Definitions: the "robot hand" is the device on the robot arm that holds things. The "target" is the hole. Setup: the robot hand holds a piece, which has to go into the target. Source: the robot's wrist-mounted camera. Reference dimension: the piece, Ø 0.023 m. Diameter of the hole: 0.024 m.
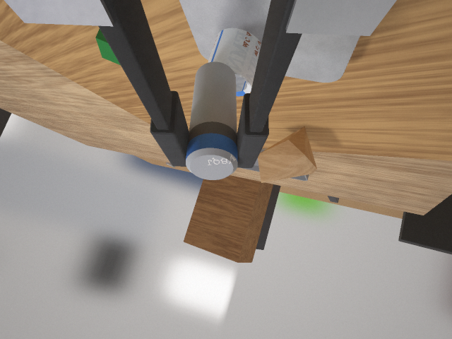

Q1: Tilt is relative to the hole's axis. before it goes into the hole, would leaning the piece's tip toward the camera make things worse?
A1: no

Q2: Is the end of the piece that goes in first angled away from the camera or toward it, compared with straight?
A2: away

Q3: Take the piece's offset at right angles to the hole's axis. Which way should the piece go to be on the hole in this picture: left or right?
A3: right

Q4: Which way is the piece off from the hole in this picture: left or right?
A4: left

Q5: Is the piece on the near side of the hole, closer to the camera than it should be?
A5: Yes

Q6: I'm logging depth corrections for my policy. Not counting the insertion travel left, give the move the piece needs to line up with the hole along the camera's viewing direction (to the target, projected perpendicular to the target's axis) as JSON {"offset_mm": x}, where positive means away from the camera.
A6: {"offset_mm": 10}

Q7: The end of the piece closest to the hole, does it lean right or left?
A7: It leans left.

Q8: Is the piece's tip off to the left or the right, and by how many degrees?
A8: The left, 10.5°
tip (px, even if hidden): (215, 77)
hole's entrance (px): (227, 83)
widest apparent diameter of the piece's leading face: 33 px
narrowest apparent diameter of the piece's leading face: 28 px
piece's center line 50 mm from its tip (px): (212, 145)
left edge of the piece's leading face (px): (199, 73)
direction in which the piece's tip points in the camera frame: [0.00, -0.82, 0.57]
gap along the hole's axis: 5 mm
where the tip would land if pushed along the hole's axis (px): (218, 70)
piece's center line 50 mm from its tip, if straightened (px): (188, 159)
